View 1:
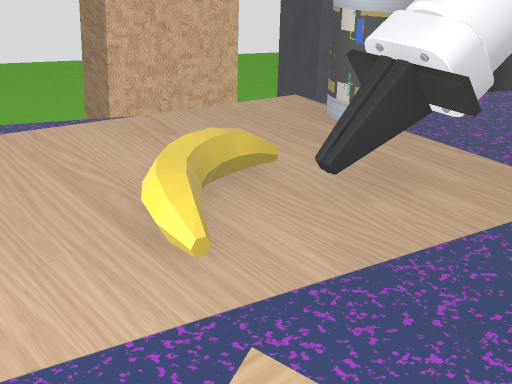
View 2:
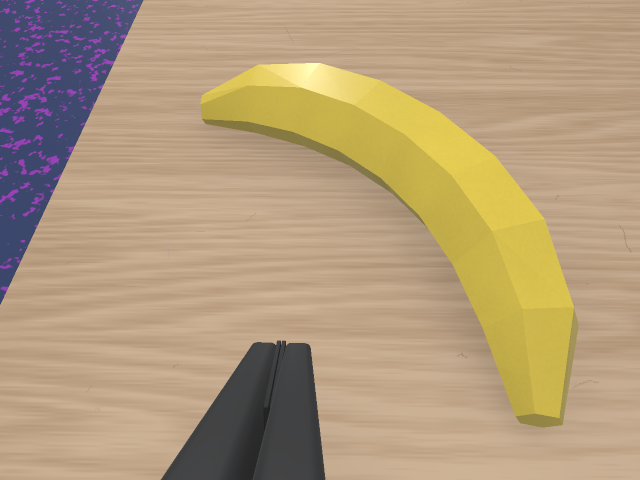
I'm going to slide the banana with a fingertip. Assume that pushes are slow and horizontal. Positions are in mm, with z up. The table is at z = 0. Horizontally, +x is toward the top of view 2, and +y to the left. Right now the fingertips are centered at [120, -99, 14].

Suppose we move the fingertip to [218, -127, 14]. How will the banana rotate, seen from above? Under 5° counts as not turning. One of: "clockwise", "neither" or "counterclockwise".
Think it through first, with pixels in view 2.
The push goes from [281, 358] to [374, 85].
In view 2, it goes mostly up.
The center of mass is at [396, 169]. Projected to the push's height, it's at [397, 164].
The push's line passes left of the center of mass.
Pushing up, left of the center of mass, turns it clockwise.
Answer: clockwise
